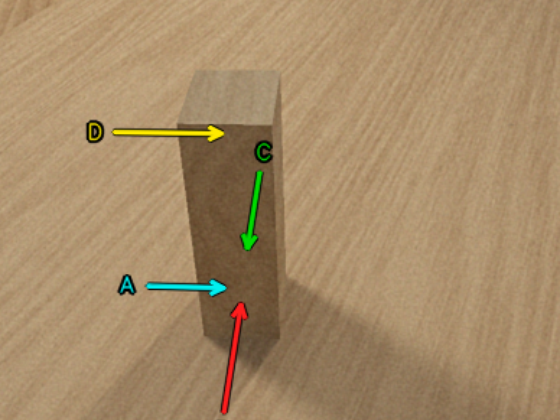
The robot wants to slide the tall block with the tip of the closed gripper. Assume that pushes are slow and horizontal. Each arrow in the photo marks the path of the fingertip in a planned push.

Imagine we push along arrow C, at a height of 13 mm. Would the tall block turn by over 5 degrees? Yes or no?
No
